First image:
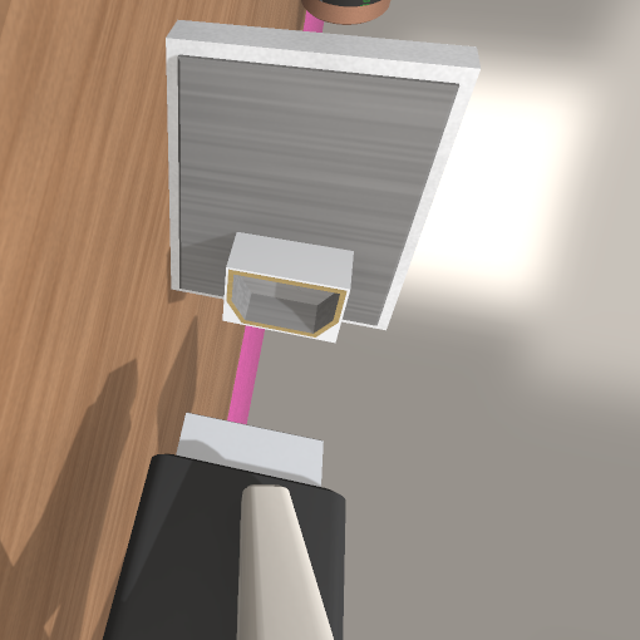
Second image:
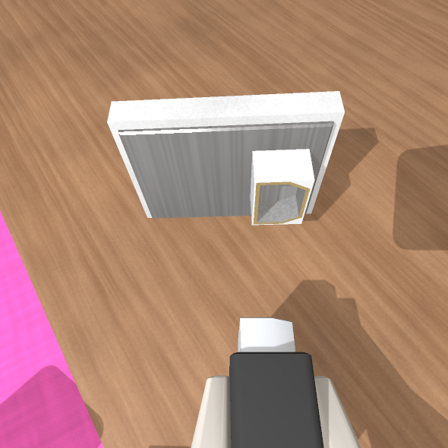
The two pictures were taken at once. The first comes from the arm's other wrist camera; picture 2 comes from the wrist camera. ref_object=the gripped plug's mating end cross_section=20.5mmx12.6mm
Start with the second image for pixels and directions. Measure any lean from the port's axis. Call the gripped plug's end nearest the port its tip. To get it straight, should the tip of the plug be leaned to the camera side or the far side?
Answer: Lean it 3° to the camera side.
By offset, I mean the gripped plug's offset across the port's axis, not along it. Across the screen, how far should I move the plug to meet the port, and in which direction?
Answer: 7.6 mm to the right
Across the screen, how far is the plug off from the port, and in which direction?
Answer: 7.6 mm to the left
